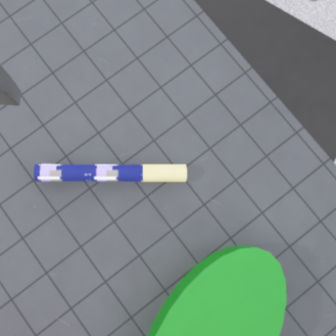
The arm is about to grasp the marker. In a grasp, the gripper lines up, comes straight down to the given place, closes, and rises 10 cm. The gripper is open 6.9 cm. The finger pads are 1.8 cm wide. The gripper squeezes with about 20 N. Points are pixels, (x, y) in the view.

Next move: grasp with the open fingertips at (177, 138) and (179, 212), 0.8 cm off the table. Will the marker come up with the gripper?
Yes
